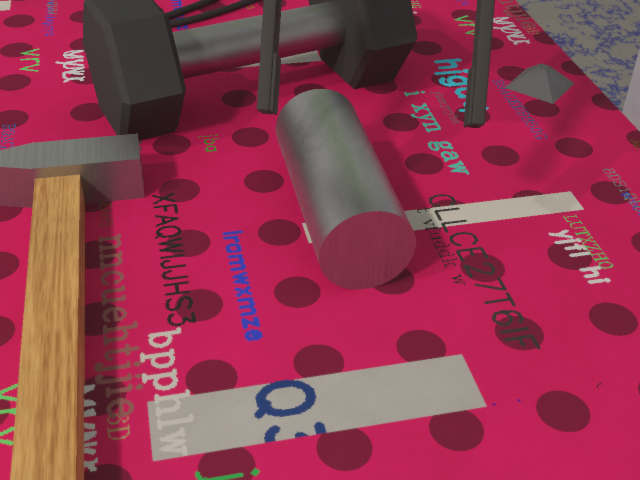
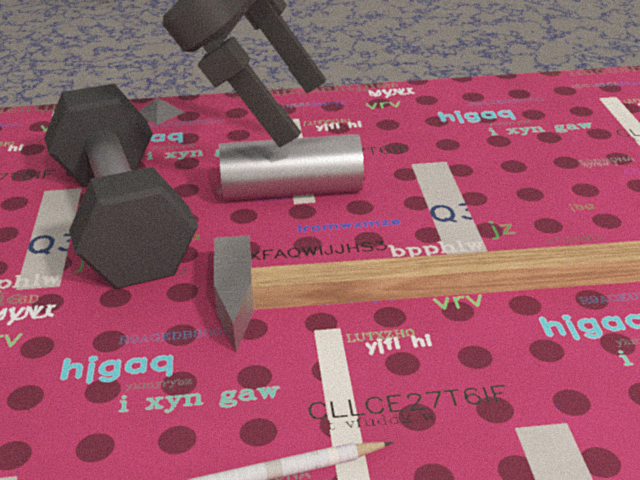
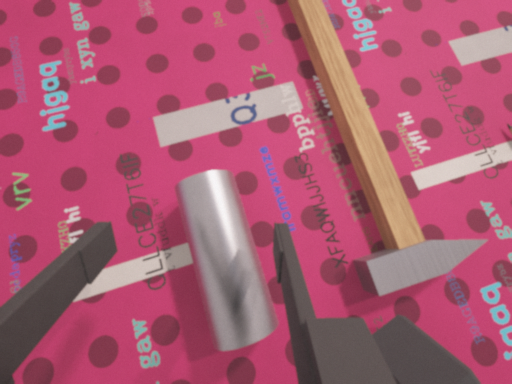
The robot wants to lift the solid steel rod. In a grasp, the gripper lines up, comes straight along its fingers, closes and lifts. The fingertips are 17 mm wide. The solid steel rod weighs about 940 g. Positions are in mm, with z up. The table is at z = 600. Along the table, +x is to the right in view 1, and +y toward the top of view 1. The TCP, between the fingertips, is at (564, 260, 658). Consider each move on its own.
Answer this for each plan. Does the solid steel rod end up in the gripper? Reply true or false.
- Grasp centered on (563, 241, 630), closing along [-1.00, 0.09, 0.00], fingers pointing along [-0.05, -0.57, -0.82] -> false
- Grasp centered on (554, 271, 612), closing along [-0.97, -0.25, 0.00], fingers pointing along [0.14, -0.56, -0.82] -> true
